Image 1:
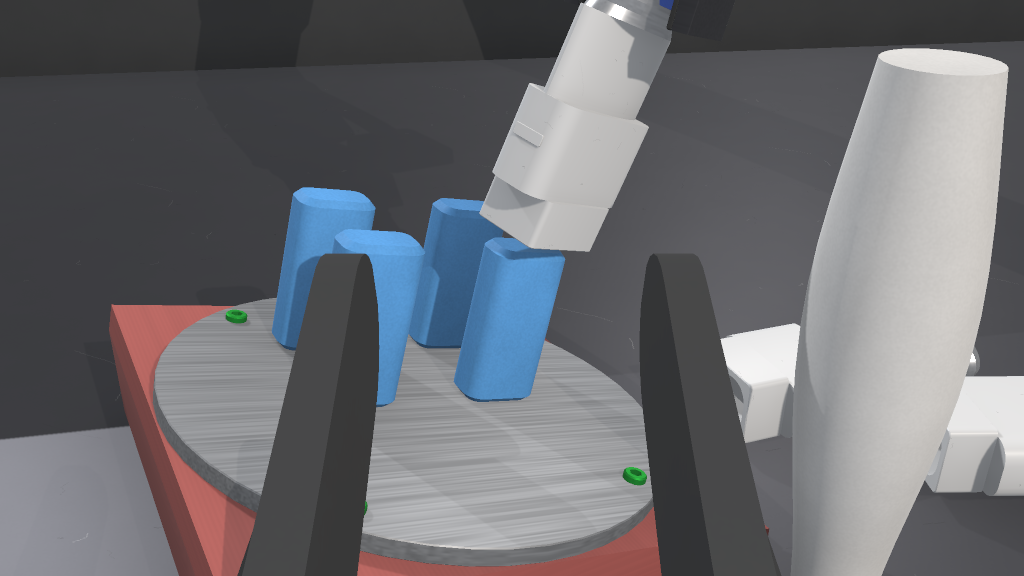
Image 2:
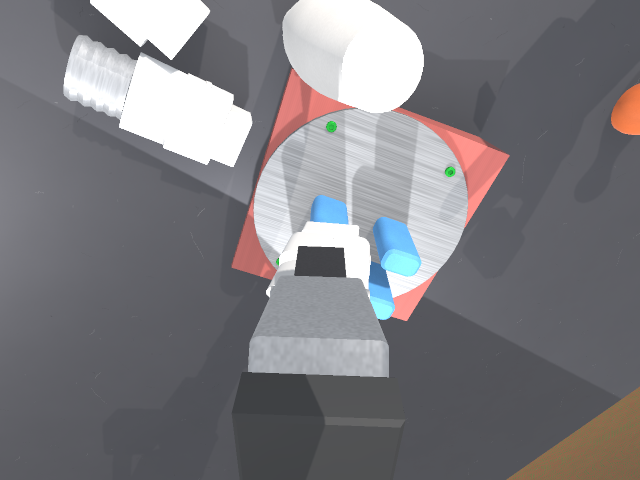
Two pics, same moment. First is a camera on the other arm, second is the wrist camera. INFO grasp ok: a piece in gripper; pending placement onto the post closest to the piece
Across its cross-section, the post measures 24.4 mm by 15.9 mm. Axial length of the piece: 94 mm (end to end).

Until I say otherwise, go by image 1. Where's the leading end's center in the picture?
[535, 233]
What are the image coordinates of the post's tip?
[526, 245]
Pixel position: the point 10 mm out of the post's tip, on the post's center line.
[534, 214]
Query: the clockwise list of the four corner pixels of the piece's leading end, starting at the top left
[476, 213], [539, 219], [591, 252], [530, 249]
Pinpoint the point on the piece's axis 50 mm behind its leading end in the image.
[605, 75]
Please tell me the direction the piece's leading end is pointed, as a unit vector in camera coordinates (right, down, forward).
[-0.39, 0.87, 0.30]
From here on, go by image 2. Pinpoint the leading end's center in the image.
[331, 241]
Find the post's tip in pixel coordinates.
[329, 241]
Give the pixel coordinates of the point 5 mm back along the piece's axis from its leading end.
[330, 244]
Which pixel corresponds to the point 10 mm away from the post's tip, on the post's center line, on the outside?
[329, 249]
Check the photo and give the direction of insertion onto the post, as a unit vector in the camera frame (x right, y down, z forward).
[0.01, -0.48, 0.88]
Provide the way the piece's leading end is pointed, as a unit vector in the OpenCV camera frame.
[0.13, -0.36, 0.92]
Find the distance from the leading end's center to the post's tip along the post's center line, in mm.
4.9 mm
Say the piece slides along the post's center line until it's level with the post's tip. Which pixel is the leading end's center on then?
[331, 237]
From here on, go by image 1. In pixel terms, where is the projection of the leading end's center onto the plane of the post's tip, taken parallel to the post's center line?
[531, 248]
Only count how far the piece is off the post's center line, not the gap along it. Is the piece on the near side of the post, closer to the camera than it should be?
Yes
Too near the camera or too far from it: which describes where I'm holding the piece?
Too near the camera.
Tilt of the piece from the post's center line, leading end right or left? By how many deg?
left, 10°
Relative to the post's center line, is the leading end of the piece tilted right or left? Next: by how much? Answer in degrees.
left, 10°
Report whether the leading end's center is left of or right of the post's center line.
right
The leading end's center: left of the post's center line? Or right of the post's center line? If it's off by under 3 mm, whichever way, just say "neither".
neither
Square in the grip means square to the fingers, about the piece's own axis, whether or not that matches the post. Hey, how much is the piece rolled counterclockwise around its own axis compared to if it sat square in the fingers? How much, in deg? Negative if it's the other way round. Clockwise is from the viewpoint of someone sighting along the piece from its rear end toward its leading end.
0
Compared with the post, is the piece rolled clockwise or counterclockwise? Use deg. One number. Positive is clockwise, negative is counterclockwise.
-18
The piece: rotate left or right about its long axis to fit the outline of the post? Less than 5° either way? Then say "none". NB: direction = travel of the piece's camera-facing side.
left
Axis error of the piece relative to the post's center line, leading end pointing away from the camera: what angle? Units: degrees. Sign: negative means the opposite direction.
-1
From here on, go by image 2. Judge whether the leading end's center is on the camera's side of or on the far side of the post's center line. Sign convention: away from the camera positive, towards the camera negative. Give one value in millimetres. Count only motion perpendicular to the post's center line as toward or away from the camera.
-2.7
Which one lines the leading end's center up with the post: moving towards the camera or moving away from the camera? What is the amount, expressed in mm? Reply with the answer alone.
away, 2.7 mm
